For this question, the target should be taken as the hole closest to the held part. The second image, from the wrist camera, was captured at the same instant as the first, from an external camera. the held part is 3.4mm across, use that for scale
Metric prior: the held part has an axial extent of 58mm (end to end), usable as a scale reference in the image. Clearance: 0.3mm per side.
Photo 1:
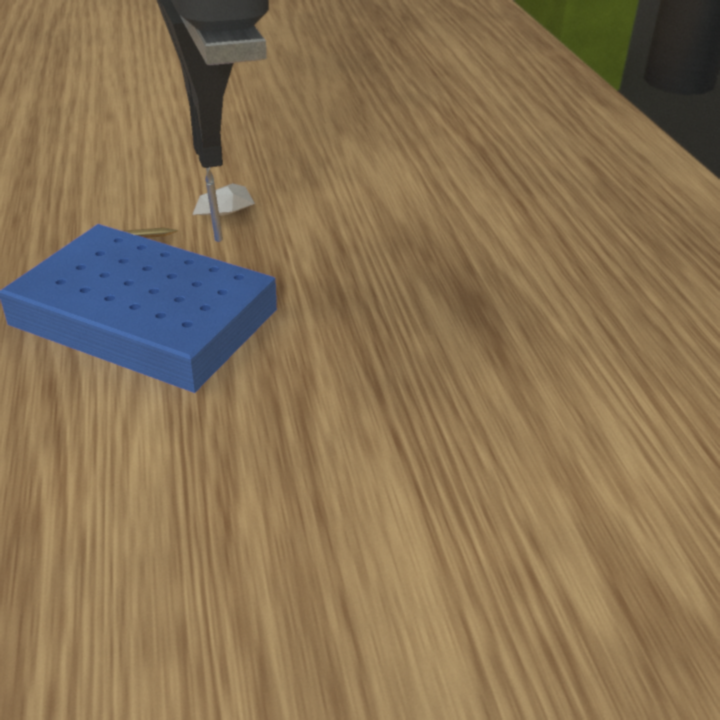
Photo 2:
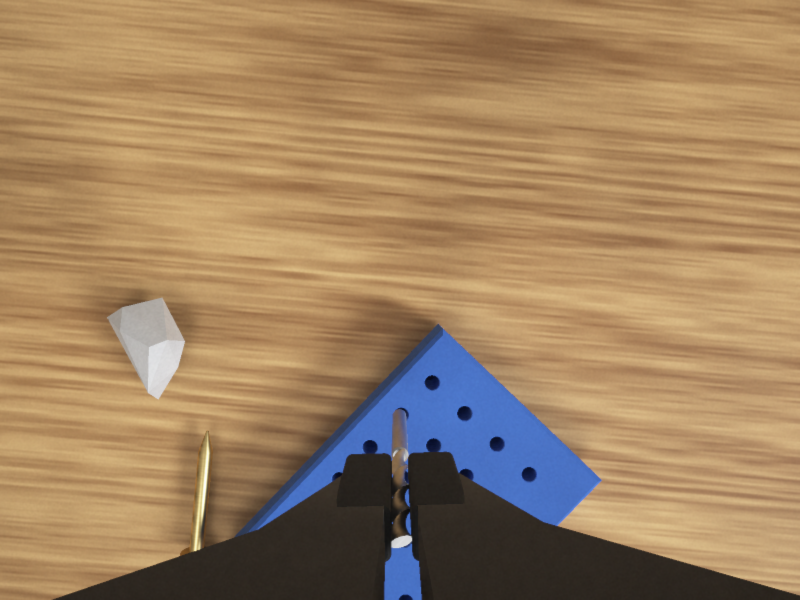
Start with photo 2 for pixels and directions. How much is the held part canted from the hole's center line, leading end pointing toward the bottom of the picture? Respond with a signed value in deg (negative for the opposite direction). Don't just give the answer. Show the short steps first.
Leading end at [399, 415]
50 mm back along its center line: [400, 513]
If it were straight, that would be at [401, 495]
The difference has a component of 17.8 px toward the bottom of the picture
At about 6.31 px/mm, that's 17.8 / 6.31 = 2.8 mm
Its rear end leans asin(2.8 / 50) = 3° that way, so its leading end points toward the top of the picture
Answer: -3

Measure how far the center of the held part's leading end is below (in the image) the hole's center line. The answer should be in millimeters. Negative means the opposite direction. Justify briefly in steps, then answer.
Leading end at [399, 415], hole at [400, 415]
Gap along the axis ≈ 13.2 mm
Pushed straight in, it lands at [399, 403]
Its miss has a component of 11.8 px toward the top of the picture
Scale that way ≈ 3.65 px/mm
Offset = 11.8 / 3.65 = 3.2 mm
Answer: -3.2
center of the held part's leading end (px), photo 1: [218, 240]
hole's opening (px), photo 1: [213, 269]
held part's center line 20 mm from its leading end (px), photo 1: [212, 196]
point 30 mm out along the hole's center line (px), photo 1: [207, 205]
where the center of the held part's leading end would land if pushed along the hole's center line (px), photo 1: [221, 267]
